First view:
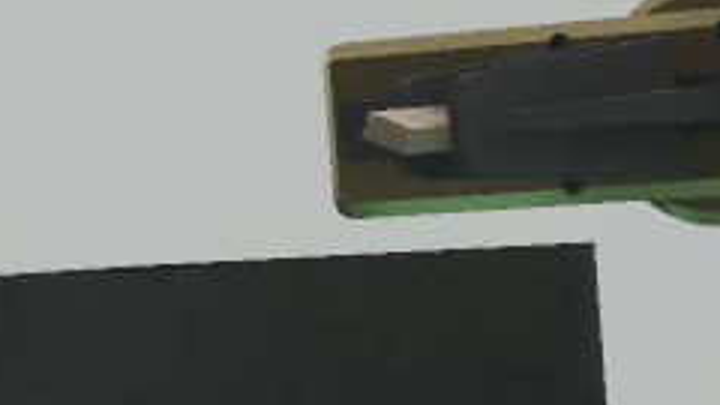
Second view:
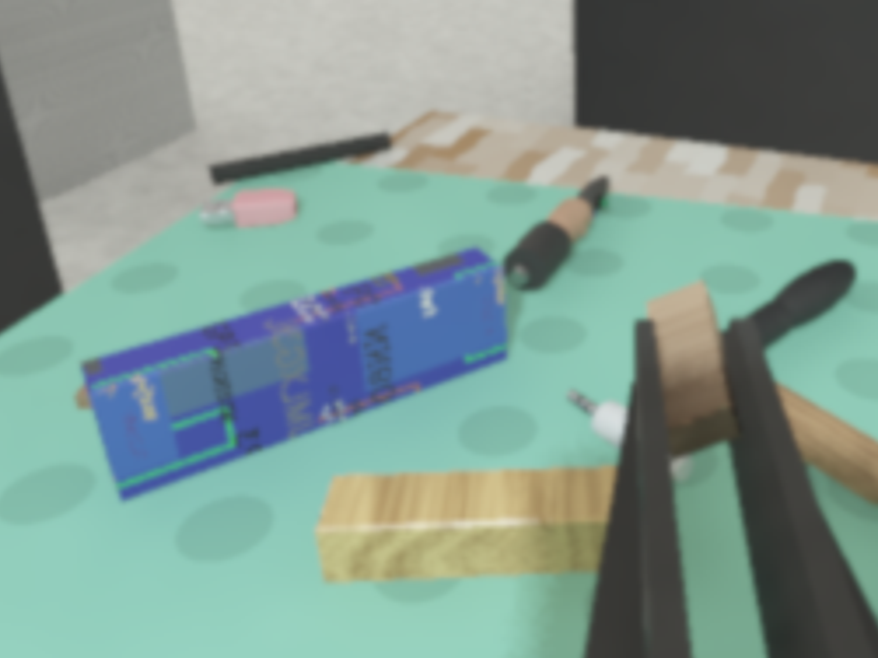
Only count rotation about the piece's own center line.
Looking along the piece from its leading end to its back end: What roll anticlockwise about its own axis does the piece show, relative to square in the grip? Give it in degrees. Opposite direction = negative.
-24

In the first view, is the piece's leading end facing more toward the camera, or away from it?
Toward

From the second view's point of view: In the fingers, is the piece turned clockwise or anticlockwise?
Anticlockwise

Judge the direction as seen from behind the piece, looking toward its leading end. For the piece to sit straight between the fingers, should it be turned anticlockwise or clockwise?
Clockwise
